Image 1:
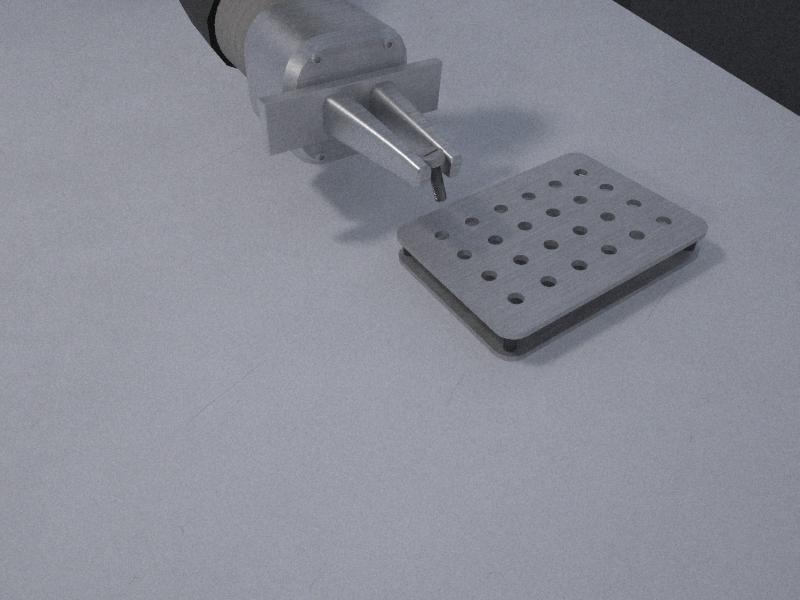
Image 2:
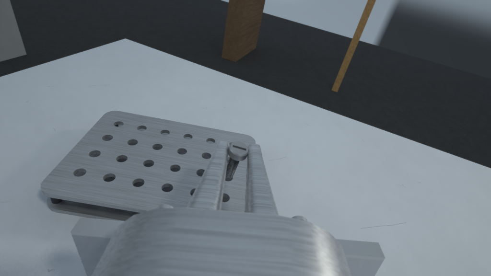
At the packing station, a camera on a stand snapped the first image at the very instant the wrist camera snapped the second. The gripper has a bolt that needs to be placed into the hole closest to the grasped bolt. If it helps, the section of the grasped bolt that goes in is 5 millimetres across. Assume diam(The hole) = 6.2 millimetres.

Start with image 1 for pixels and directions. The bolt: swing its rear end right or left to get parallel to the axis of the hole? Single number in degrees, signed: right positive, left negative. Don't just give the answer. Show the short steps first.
Tip at (440, 199)
20 mm back along its center line: (431, 154)
If it were straight, that would be at (440, 154)
The difference has a component of 8.7 px left
At about 2.67 px/mm, that's 8.7 / 2.67 = 3.3 mm
Its rear end leans asin(3.3 / 20) = 9° that way, so its tip points right
Final answer: +9

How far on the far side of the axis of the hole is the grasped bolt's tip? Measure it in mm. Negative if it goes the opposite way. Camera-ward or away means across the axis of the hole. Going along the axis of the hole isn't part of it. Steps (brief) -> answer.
Image 1: tip at (440, 199), hole at (441, 235)
Image 2: tip at (228, 174), hole at (224, 197)
Let g be the gap along the axis, d the offset away from image 1's camera, and s the offset to the right in image 1
s ≈ 0.0 mm
In image 1 it looks 14.4 mm out along the axis: 0.79 g + 0.61 d = 14.4
In image 2 it looks 11.7 mm out along the axis: 0.65 g - 0.63 d + 0.42 s = 11.7
Solving: g = 18.1 mm, d = 0.1 mm
Final answer: +0.1

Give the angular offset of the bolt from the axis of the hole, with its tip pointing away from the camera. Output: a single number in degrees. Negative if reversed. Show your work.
If it were straight, the bolt would be seen about 56° from end-on
It's seen about 58° from end-on
Its rear end leans 58 - 56 = 2° farther from the camera, so its tip points closer to the camera
Final answer: -2
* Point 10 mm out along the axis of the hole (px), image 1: (441, 215)
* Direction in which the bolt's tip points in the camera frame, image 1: [0.22, 0.72, 0.65]
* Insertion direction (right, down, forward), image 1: [0.06, 0.72, 0.69]
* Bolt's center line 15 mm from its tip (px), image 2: (236, 155)
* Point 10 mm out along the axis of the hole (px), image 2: (226, 185)
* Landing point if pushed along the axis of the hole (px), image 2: (224, 197)
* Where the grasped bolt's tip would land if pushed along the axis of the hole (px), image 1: (441, 235)
